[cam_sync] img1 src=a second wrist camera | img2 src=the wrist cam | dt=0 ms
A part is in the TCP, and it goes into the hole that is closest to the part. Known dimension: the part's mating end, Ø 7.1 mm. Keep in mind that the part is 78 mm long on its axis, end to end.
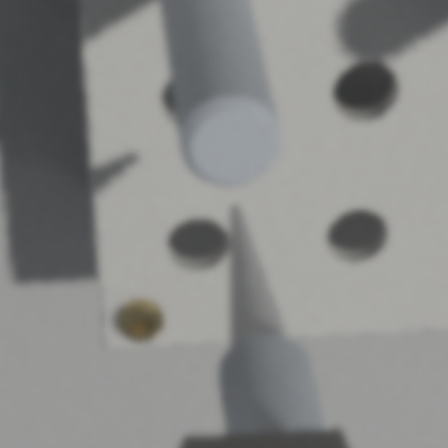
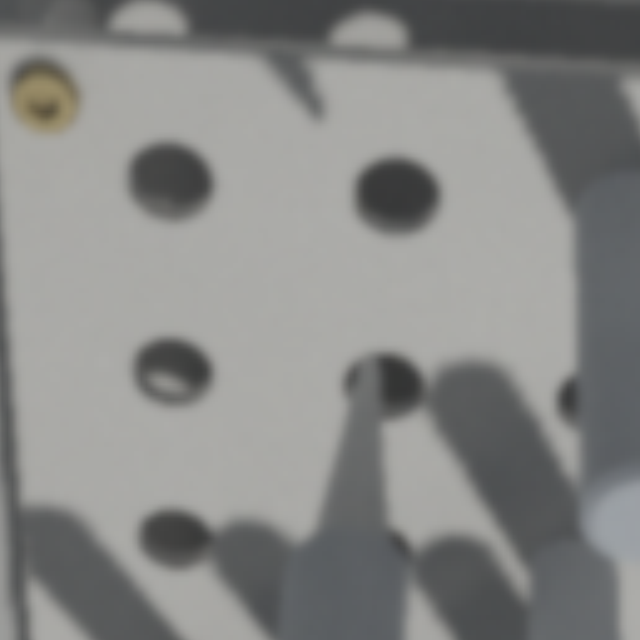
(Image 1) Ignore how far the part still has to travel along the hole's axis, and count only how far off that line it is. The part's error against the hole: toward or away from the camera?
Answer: Away
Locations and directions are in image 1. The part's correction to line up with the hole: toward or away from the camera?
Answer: Toward
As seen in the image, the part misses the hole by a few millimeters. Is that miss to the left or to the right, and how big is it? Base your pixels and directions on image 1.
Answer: To the right, 2.6 mm
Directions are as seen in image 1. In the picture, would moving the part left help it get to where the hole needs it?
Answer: Yes
